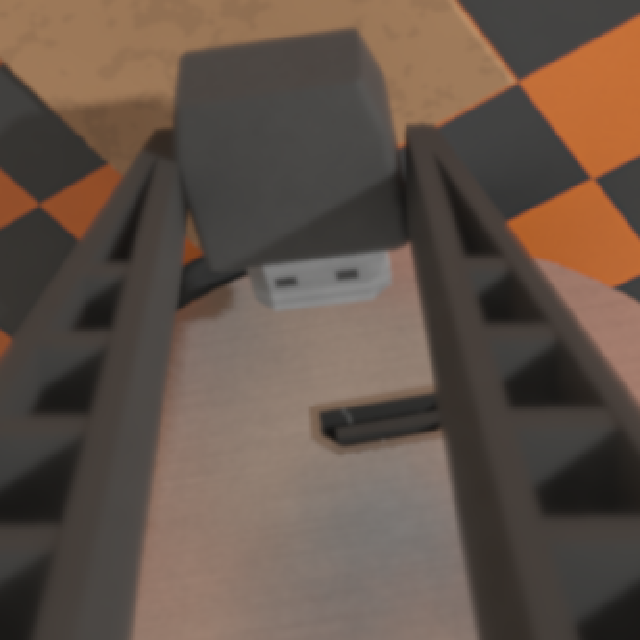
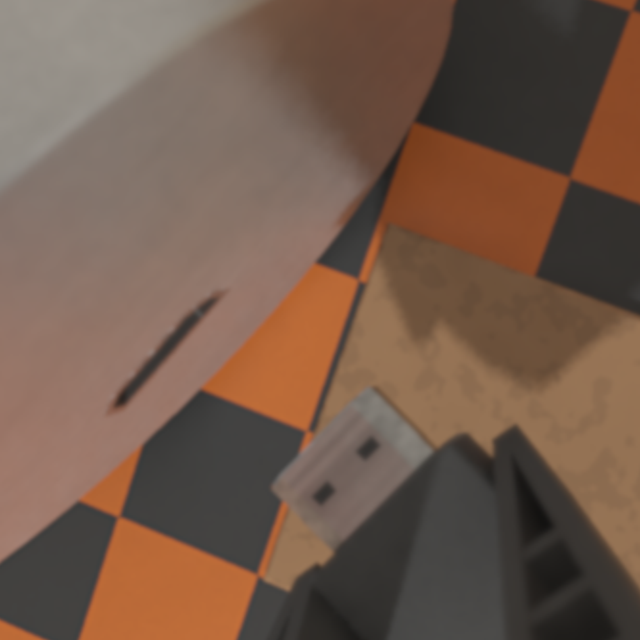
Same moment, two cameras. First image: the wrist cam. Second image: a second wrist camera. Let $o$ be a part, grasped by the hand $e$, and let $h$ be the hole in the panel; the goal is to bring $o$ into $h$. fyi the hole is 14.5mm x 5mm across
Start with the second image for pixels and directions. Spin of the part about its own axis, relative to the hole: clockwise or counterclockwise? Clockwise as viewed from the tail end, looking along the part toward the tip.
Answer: clockwise
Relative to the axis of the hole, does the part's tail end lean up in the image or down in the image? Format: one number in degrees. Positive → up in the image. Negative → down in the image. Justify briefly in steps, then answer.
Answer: Tip at (320, 436)
20 mm back along its center line: (466, 586)
If it were straight, that would be at (469, 583)
The difference has a component of 3.7 px down in the image
At about 10.54 px/mm, that's 3.7 / 10.54 = 0.4 mm
Its tail end leans asin(0.4 / 20) = 1° that way, so its tip points up in the image
Answer: -1
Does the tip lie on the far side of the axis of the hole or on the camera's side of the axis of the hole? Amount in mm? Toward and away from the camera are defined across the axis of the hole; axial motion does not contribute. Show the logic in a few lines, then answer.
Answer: The second image: tip at (320, 436), hole at (161, 353)
The first image: tip at (323, 290), hole at (387, 419)
Let g be the gap along the axis, d the offset away from the second image's camera, and s the offset downward in the second image
s ≈ -5.0 mm
In the second image it looks 16.2 mm out along the axis: 0.97 g + 0.23 d = 16.2
In the first image it looks 13.8 mm out along the axis: 0.61 g + 0.72 d - 0.32 s = 13.8
Solving: g = 15.9 mm, d = 3.5 mm
Answer: far side, 3.5 mm
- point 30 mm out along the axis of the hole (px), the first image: (337, 218)
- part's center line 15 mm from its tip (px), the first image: (297, 184)
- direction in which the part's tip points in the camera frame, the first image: [0.19, 0.79, 0.58]
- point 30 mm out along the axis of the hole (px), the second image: (388, 579)
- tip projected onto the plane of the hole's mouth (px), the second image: (205, 322)
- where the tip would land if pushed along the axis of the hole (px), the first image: (350, 388)
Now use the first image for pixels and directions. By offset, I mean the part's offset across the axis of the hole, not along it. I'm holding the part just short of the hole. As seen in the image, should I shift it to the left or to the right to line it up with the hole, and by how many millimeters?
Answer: To the right, 3.0 mm
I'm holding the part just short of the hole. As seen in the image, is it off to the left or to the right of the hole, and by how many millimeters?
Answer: To the left, 3.0 mm
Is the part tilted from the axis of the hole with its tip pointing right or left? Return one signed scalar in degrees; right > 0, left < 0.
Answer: -1
